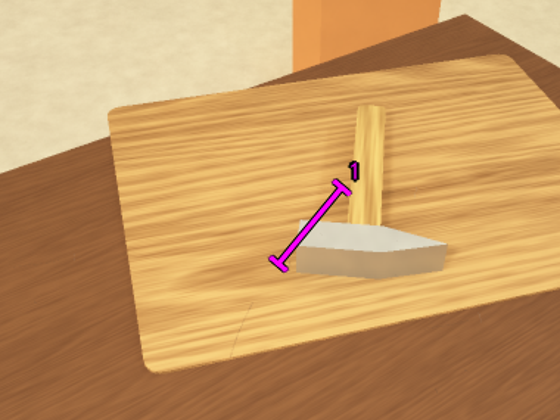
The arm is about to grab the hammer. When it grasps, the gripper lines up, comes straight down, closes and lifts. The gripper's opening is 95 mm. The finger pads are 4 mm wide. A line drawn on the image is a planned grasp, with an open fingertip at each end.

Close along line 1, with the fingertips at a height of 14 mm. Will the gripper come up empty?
Yes.
